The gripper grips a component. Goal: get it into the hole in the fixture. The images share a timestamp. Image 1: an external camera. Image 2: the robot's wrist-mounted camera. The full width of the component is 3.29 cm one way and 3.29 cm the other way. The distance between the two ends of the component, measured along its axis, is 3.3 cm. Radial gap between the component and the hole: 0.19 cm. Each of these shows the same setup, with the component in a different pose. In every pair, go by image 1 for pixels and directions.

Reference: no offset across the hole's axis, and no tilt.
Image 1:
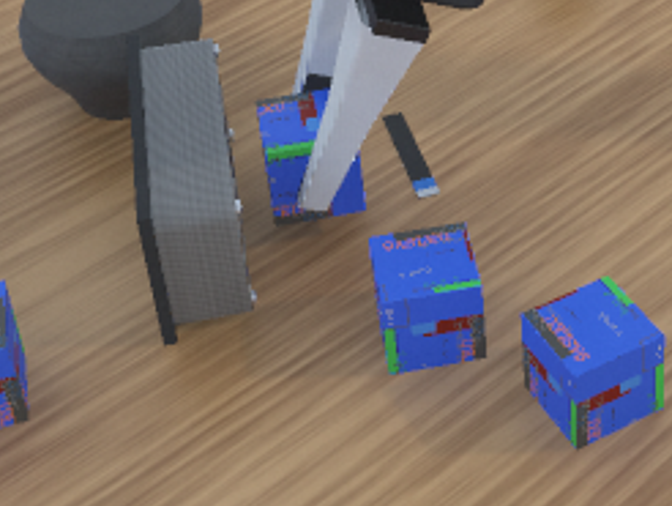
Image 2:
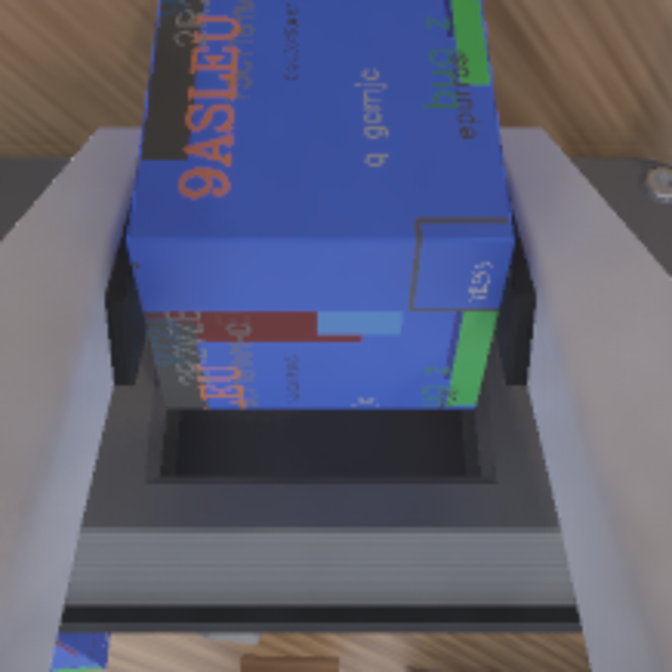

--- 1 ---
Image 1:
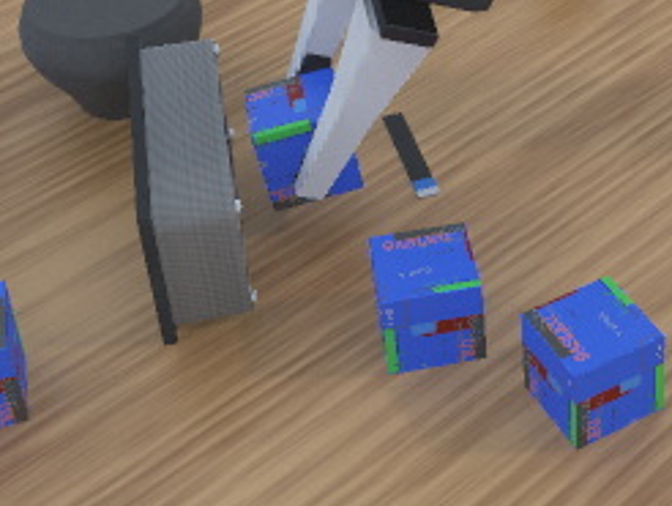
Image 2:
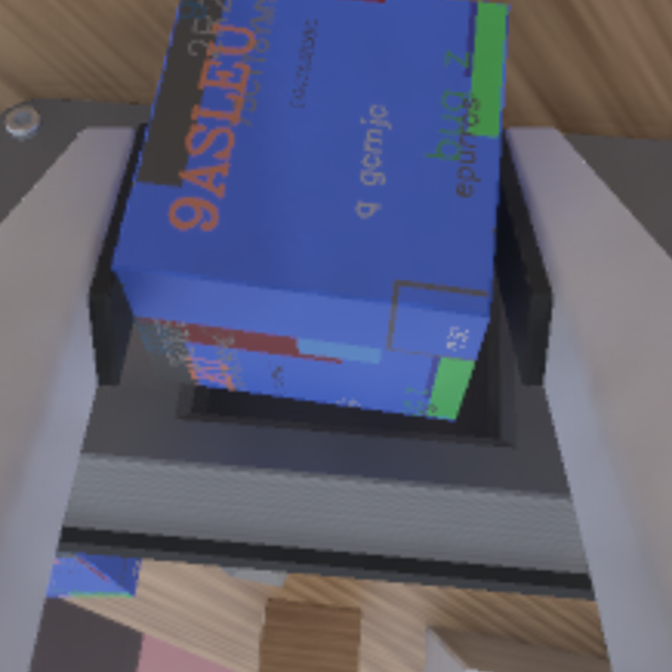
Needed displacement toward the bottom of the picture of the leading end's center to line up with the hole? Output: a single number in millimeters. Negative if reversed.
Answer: 4.9
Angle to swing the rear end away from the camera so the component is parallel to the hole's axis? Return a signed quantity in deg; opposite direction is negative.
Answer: 5
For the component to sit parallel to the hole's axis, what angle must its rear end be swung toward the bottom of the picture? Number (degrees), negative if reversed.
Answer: 6
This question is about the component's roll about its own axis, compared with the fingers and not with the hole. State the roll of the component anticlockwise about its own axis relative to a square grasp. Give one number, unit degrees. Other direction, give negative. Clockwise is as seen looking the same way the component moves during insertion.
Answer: -8
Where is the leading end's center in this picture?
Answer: [259, 150]
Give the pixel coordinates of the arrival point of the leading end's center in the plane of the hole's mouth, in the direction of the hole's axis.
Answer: [230, 155]
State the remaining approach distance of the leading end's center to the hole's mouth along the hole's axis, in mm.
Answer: 10.5 mm

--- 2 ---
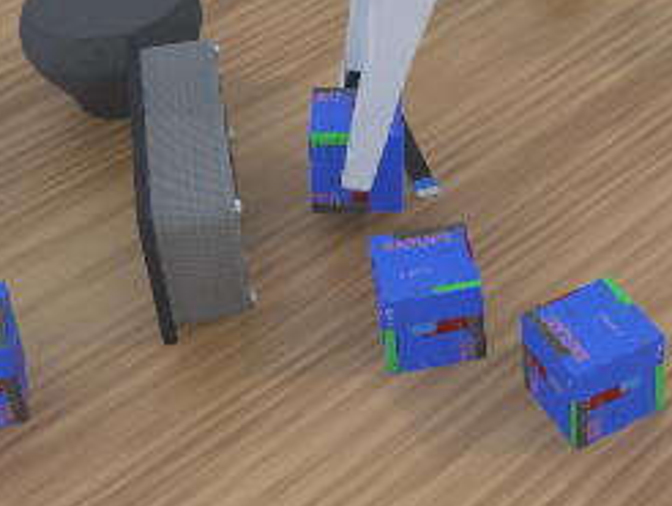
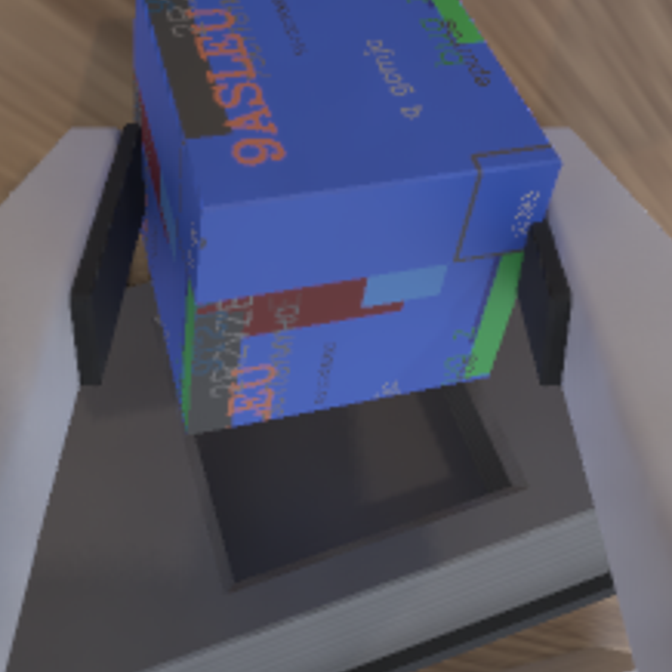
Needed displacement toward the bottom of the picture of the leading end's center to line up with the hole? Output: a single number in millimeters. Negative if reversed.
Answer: 2.0
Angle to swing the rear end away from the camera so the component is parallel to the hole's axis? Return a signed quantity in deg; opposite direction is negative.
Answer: 5
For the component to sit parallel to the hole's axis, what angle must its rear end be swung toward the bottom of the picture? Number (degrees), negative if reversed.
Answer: -9
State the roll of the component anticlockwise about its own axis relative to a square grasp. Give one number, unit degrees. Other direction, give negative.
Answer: 17
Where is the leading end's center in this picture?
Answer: [312, 149]
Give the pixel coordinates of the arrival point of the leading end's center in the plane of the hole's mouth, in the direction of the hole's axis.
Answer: [231, 163]
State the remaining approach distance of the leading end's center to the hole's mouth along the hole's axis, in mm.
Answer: 29.1 mm
